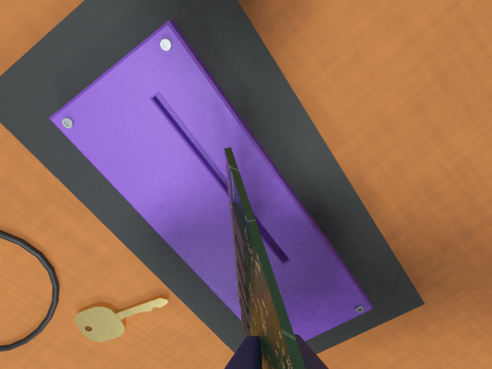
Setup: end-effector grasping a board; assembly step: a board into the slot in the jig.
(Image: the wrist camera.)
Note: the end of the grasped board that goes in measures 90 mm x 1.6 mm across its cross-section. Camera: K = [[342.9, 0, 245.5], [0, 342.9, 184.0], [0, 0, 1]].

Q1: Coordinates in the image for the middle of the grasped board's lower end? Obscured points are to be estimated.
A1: (235, 246)
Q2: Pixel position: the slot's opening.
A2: (228, 188)
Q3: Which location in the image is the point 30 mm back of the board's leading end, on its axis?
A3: (261, 339)
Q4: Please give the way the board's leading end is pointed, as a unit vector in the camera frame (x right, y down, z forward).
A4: [-0.25, -0.74, 0.62]
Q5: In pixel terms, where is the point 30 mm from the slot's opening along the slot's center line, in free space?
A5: (224, 227)
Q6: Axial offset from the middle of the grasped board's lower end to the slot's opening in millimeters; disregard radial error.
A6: 34.4 mm
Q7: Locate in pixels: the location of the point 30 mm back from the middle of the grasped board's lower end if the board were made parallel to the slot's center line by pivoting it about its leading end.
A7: (233, 316)
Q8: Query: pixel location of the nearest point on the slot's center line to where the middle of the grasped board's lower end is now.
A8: (224, 234)
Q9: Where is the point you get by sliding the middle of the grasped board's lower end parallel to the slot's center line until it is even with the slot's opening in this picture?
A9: (237, 198)
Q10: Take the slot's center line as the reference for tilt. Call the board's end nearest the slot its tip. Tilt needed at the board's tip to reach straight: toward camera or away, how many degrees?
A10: Away, 24°
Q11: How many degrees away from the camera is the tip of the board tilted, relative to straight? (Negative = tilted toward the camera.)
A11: -24°
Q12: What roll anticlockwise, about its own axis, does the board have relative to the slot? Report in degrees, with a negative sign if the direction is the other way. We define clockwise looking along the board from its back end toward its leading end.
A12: -30
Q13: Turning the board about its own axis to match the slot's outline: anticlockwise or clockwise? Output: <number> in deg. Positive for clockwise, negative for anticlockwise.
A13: -30
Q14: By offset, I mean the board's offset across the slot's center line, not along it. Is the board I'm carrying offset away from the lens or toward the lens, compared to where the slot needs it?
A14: It's offset away from the lens.
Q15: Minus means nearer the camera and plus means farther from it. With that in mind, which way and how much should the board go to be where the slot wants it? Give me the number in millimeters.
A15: -4.4 mm
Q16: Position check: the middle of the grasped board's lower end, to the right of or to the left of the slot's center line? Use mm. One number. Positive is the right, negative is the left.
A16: 3.9
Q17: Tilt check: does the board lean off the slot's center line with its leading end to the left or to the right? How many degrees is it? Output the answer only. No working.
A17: Left, 16°
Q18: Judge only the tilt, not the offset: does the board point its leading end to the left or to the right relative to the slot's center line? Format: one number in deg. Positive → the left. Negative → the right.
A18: 16
